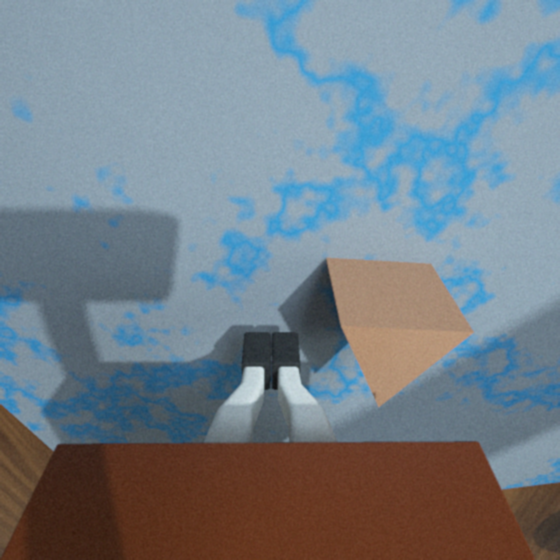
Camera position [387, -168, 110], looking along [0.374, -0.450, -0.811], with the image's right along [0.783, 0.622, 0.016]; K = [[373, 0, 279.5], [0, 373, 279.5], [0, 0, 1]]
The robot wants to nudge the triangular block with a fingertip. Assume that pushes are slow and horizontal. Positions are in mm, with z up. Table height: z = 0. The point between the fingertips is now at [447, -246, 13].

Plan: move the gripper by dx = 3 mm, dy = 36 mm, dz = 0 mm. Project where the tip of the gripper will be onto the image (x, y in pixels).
[346, 286]

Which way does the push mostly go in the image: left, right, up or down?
right

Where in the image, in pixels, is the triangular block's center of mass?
[383, 318]

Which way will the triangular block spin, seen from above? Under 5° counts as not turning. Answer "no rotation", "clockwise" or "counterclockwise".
clockwise

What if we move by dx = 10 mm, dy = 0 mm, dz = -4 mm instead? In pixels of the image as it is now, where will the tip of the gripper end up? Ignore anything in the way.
[291, 347]
